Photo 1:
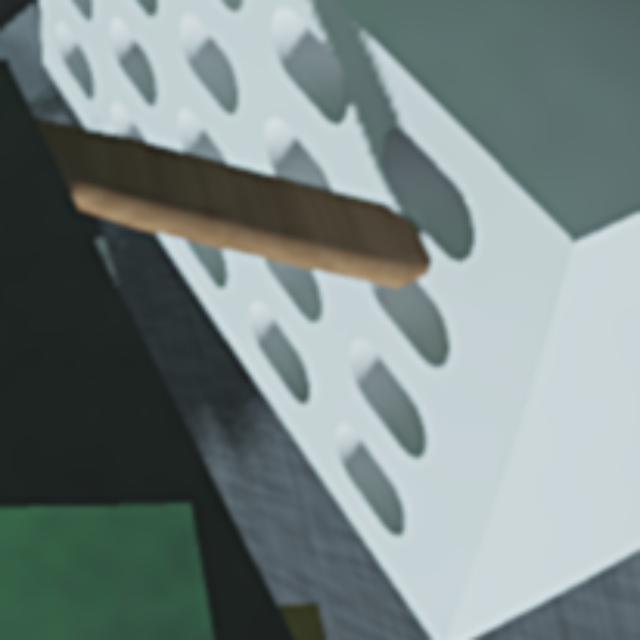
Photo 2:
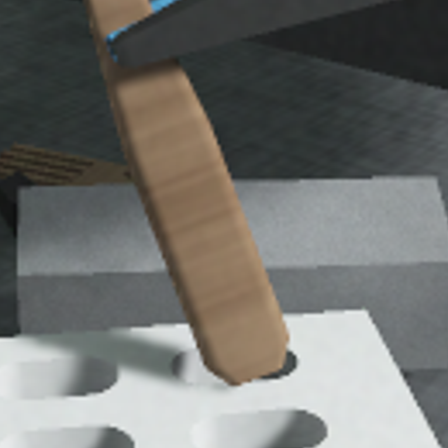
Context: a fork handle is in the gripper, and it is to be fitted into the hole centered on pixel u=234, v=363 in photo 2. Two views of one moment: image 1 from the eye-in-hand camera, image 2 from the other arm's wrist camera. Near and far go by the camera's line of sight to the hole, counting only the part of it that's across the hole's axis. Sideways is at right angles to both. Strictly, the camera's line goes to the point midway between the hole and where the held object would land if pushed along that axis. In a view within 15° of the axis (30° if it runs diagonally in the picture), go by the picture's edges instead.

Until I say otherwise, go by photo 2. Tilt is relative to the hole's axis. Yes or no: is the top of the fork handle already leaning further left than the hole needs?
yes
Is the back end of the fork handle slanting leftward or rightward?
It slants leftward.
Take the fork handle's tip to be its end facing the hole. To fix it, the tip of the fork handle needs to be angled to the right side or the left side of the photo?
It needs to be angled to the left side.
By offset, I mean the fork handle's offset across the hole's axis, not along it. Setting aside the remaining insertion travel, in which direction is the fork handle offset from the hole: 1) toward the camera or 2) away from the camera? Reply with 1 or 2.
1
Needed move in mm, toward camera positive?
-6.2 mm
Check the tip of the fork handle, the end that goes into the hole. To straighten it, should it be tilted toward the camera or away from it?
Away from it
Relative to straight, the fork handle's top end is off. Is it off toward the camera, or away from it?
away
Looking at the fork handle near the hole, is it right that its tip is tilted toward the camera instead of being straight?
Yes
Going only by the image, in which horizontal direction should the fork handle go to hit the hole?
Leftward
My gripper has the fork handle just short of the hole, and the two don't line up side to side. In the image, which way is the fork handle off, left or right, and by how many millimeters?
Right, 3.5 mm
